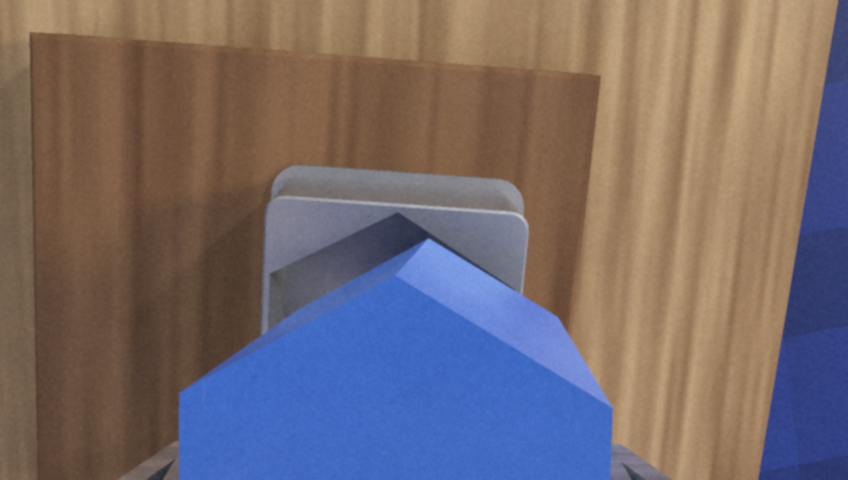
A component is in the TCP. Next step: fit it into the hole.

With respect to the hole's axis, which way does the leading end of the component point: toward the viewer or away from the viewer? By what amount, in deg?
8° away
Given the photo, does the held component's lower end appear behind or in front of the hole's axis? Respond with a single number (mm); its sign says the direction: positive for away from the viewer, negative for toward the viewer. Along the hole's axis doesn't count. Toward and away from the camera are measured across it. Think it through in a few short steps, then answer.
Leading end at [425, 387], hole at [388, 349]
Gap along the axis ≈ 15.4 mm
Pushed straight in, it lands at [423, 350]
Its miss has a component of 1.5 px away from the viewer
Scale that way ≈ 6.05 px/mm
Offset = 1.5 / 6.05 = 0.2 mm
Answer: 0.2
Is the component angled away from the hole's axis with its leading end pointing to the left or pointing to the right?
Right
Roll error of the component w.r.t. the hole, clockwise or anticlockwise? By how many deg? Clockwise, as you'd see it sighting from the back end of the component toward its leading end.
3° anticlockwise
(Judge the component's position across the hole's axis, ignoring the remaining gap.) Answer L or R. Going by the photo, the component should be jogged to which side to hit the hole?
L
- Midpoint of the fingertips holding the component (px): [399, 462]
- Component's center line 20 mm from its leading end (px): [415, 426]
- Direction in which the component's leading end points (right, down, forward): [0.06, -0.06, 1.00]
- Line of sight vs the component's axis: 14°
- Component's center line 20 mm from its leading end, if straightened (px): [429, 450]
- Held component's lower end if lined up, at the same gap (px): [386, 385]
